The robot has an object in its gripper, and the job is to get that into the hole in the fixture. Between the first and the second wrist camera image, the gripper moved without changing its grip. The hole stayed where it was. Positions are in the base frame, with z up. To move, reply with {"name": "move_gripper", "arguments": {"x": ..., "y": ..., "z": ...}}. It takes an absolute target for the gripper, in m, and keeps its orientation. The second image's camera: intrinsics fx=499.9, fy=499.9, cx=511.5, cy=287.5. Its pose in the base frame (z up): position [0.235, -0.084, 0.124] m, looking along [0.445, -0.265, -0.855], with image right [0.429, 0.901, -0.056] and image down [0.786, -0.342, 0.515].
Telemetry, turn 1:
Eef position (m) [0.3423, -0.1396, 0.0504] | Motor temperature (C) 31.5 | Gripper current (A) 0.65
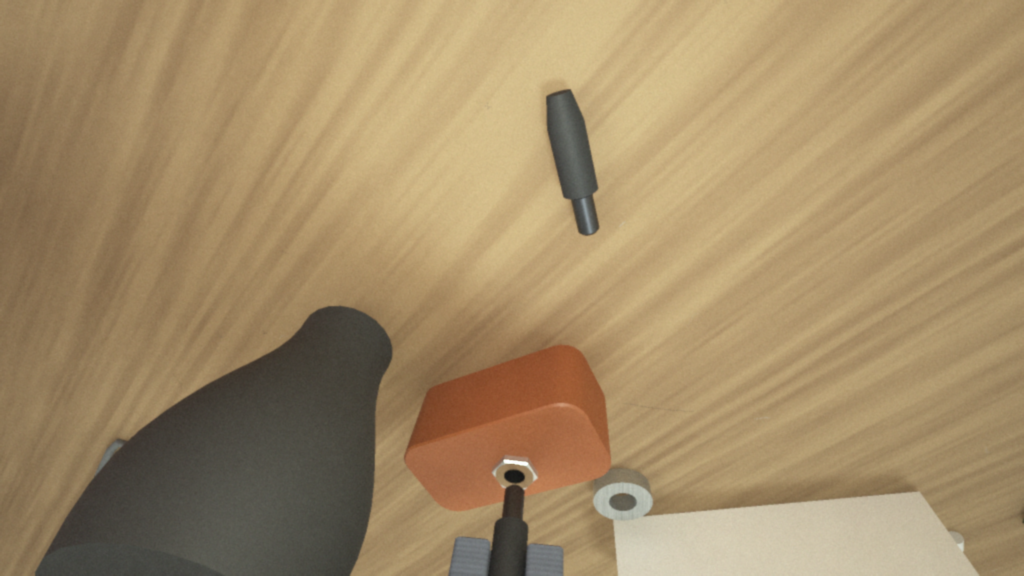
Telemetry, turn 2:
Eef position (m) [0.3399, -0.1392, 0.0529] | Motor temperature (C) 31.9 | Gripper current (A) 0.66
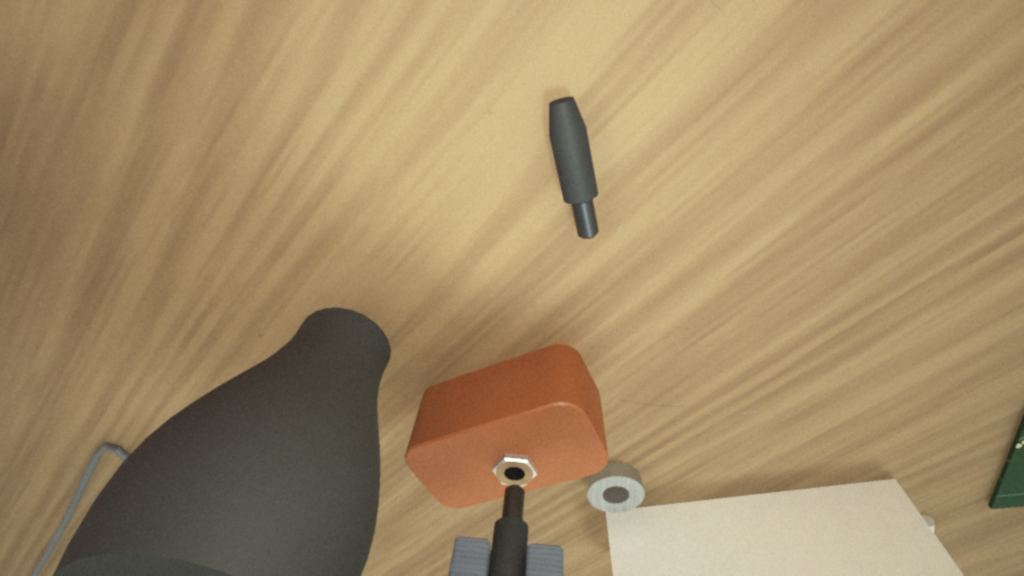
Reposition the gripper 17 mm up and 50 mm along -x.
{"name": "move_gripper", "arguments": {"x": 0.2899, "y": -0.1392, "z": 0.0699}}
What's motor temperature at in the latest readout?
31.9 C
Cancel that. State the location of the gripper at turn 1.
[0.3423, -0.1396, 0.0504]
